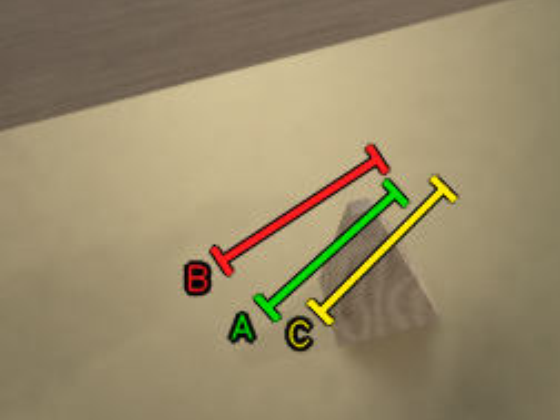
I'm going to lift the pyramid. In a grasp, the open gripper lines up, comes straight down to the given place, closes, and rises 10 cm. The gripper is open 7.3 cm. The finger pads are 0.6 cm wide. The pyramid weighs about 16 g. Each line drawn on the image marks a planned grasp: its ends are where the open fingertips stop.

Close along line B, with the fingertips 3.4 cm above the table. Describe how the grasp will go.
The fingers miss it, and close on air.
